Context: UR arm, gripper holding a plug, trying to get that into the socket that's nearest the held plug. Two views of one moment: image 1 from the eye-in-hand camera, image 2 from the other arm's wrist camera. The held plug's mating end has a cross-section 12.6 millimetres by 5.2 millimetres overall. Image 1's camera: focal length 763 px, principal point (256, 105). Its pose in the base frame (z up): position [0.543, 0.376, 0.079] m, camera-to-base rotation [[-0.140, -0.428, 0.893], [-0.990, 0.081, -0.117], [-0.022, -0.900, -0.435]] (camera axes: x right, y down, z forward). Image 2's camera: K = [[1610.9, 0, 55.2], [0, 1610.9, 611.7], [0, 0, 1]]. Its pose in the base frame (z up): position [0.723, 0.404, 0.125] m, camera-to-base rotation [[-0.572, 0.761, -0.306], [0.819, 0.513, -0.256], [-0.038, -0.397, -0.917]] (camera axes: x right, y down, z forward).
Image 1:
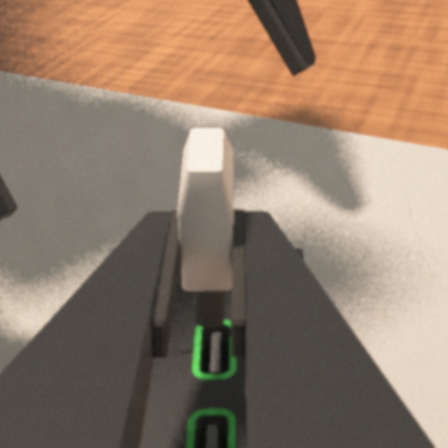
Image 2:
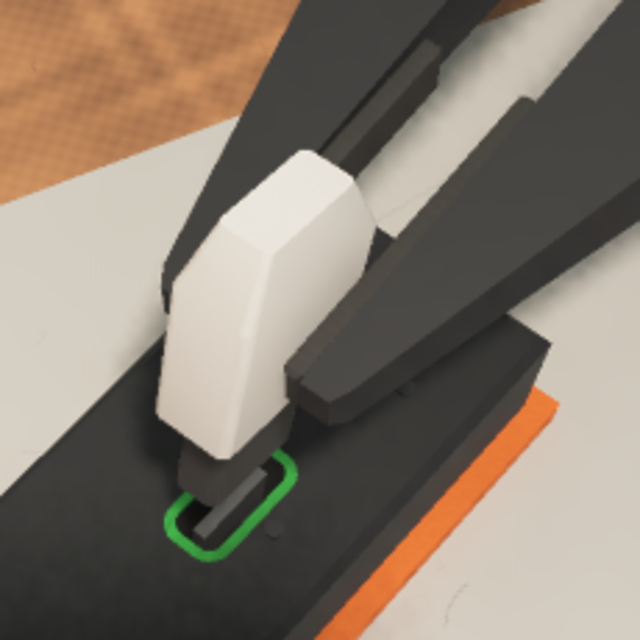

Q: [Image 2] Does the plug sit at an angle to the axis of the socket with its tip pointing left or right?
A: left
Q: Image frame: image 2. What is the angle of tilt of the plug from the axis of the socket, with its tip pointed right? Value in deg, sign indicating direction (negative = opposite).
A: -3
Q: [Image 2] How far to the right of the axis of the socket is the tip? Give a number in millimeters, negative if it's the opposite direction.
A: 0
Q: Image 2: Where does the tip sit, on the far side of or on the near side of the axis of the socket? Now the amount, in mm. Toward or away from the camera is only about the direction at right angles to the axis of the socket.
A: near side, 1 mm
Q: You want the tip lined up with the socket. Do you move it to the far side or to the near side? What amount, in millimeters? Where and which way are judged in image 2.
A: far side, 1 mm
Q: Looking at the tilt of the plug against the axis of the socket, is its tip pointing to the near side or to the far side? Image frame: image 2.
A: near side
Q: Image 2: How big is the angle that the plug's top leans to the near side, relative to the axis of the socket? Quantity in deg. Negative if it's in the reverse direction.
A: -7
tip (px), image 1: (210, 300)
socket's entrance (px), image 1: (215, 348)
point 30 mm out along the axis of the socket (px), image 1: (207, 214)
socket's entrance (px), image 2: (230, 497)
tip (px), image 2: (233, 458)
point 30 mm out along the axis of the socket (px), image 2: (252, 337)
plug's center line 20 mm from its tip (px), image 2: (261, 322)
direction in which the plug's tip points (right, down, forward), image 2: [-0.03, 0.50, 0.86]
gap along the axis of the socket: 10 mm
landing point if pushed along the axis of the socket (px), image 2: (226, 507)
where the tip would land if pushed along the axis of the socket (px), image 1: (213, 344)
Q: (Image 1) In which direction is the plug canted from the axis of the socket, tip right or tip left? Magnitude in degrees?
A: left, 1°
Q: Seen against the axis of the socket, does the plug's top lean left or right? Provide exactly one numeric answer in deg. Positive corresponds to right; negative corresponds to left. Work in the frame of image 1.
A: 1
